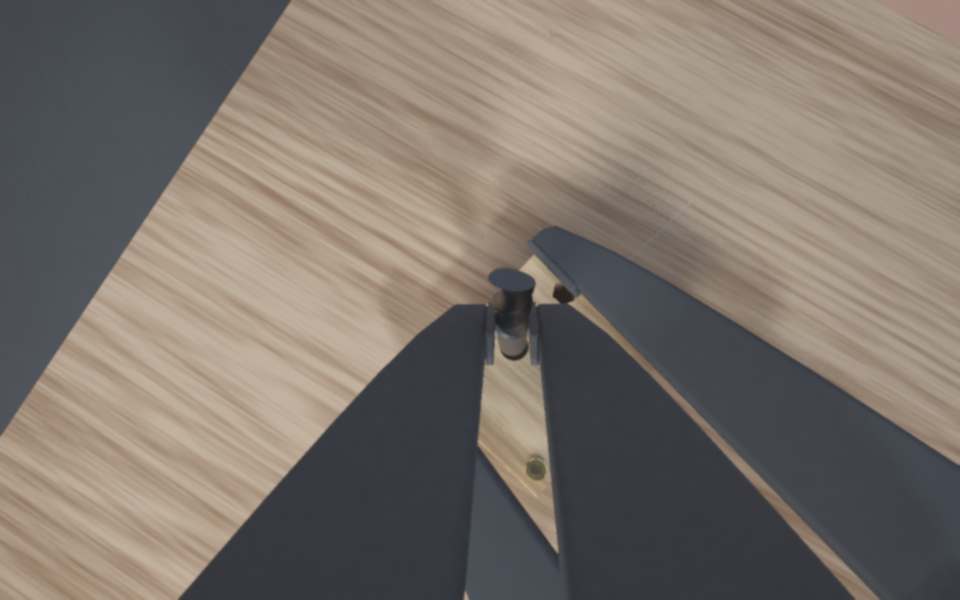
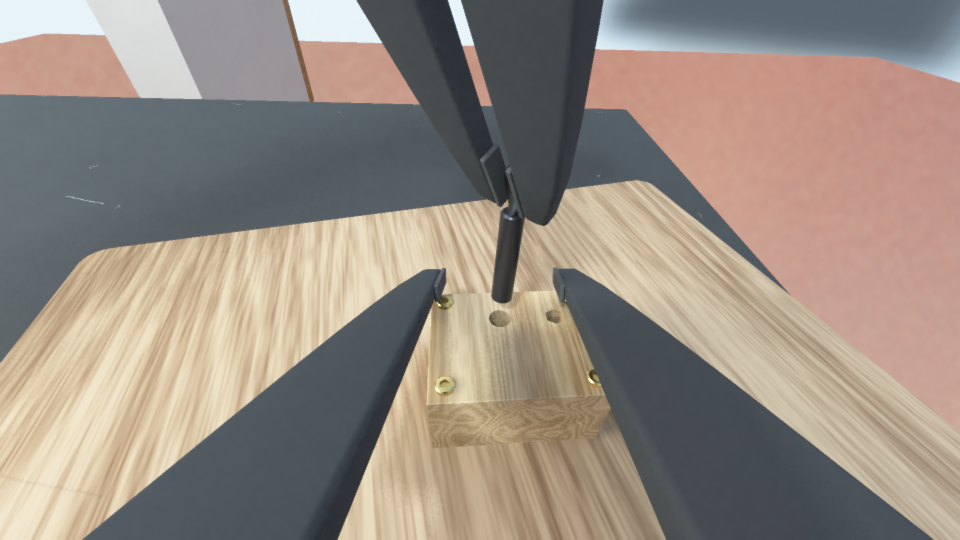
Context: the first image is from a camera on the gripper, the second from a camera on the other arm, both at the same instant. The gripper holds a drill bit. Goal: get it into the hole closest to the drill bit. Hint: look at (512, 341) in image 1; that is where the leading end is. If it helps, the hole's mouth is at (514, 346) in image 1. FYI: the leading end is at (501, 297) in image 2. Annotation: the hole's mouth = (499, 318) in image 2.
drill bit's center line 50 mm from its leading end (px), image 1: (511, 311)
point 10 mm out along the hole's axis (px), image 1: (514, 344)
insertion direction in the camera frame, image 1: [0.05, 0.12, 0.99]
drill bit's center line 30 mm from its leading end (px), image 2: (511, 227)
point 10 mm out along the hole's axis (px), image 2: (501, 300)
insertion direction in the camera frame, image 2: [-0.03, 0.75, 0.67]
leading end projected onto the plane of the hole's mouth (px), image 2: (499, 316)
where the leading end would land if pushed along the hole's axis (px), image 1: (512, 344)

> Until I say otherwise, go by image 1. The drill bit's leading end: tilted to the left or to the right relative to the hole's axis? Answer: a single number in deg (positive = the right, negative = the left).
0

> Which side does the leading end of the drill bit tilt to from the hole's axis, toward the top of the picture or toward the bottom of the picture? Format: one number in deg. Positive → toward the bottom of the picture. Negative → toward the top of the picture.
3

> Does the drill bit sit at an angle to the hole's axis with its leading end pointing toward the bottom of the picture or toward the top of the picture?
down
